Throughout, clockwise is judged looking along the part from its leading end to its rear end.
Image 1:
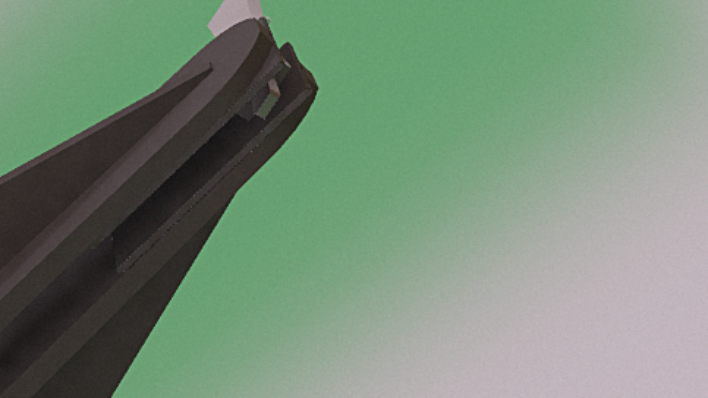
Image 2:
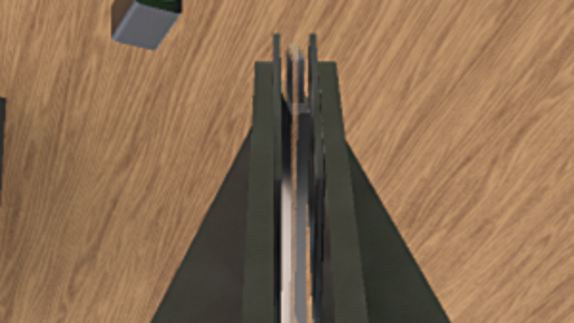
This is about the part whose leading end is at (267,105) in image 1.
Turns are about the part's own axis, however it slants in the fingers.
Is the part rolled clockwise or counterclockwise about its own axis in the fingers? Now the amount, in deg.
12° counterclockwise
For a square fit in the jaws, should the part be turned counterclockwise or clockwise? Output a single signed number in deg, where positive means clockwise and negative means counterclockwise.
12
